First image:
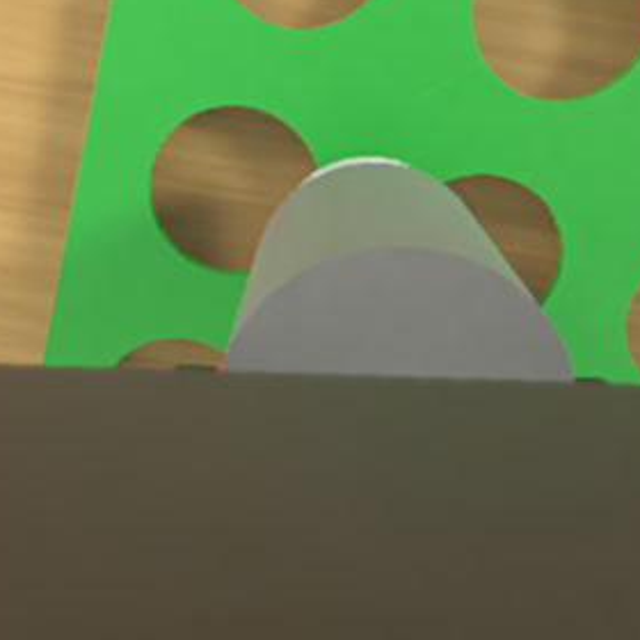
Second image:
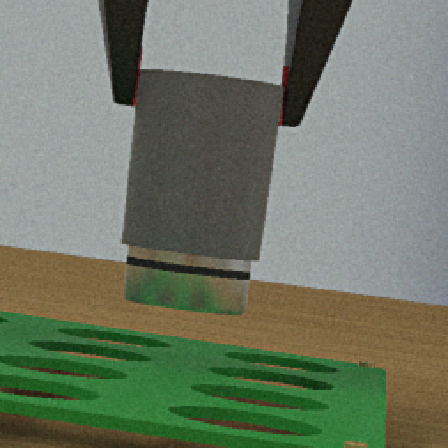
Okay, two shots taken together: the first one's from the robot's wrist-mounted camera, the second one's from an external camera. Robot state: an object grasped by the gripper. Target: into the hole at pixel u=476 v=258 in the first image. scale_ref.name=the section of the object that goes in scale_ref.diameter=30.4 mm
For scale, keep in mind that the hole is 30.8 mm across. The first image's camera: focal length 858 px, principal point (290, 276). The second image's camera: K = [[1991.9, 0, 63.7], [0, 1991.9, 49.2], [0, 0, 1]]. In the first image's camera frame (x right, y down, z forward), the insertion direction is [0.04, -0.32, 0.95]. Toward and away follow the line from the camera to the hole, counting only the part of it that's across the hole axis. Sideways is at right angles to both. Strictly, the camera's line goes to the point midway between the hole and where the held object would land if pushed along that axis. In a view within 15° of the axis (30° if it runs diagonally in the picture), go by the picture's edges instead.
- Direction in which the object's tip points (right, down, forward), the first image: [0.03, -0.33, 0.94]
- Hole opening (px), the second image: (90, 351)
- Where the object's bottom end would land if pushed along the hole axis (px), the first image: (362, 225)
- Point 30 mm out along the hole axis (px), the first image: (510, 320)
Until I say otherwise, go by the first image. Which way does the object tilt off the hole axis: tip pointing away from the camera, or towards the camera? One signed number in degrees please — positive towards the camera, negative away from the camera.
0.8
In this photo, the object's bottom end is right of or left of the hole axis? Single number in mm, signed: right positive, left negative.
-16.8
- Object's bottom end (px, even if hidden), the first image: (365, 248)
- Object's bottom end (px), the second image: (183, 306)
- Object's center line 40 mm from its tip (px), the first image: (382, 350)
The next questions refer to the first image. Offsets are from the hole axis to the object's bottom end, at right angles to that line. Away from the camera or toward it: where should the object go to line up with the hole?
Away from it
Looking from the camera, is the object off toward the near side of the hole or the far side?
Near side
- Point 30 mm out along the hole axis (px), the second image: (106, 230)
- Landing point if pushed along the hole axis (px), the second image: (176, 364)
